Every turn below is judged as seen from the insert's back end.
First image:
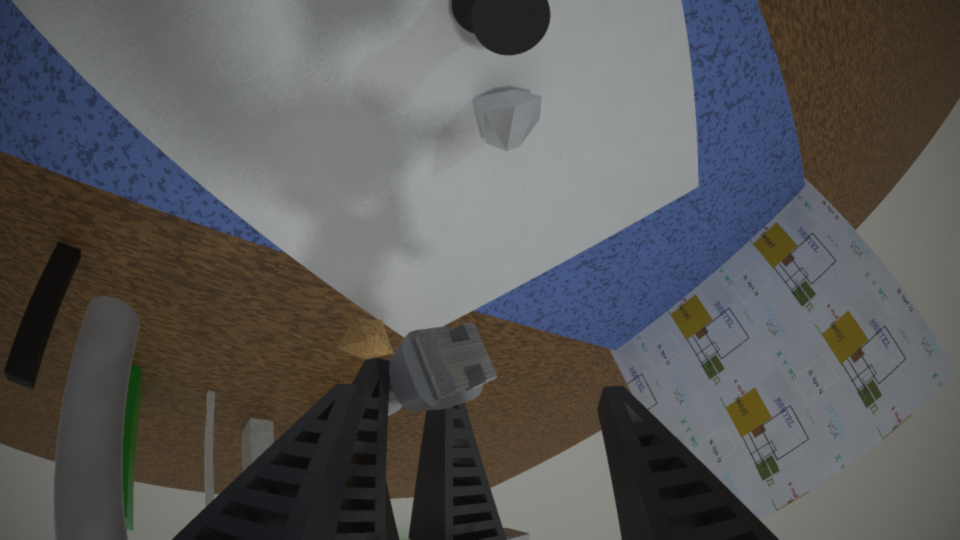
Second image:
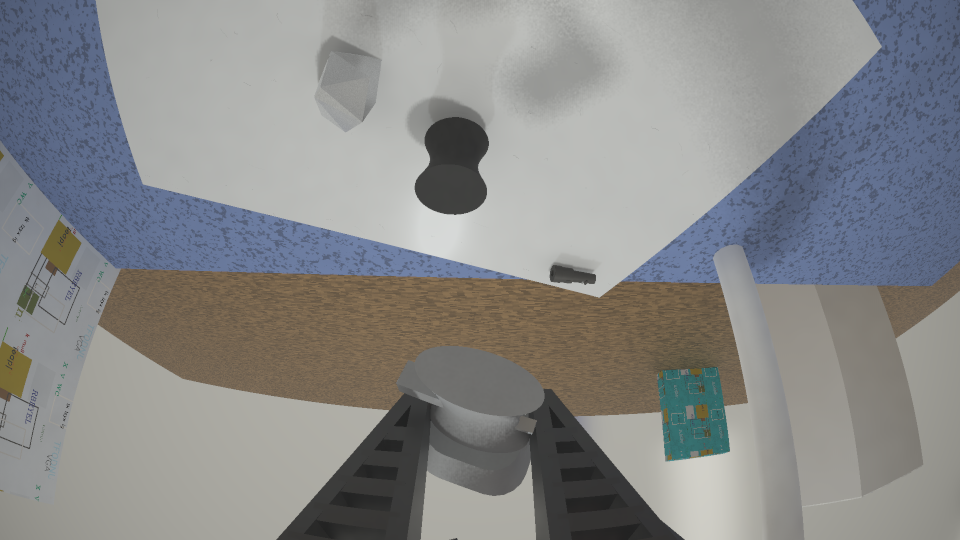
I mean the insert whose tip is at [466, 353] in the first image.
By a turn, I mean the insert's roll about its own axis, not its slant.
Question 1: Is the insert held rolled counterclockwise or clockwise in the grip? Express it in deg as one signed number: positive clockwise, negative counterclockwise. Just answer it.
20
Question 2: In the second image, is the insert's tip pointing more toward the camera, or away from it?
away
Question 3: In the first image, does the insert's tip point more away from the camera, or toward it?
toward
